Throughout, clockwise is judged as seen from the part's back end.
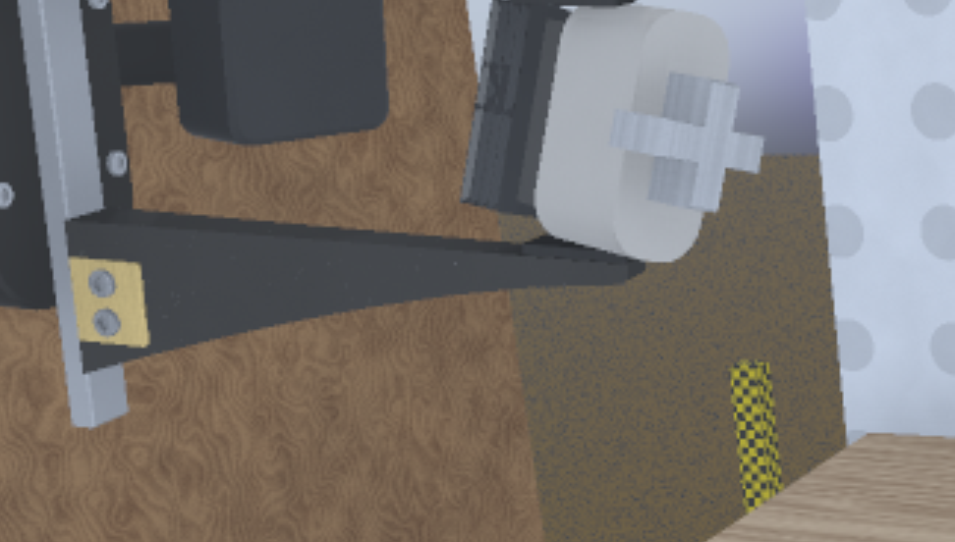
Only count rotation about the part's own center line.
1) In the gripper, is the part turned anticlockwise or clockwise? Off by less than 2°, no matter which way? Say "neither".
Anticlockwise
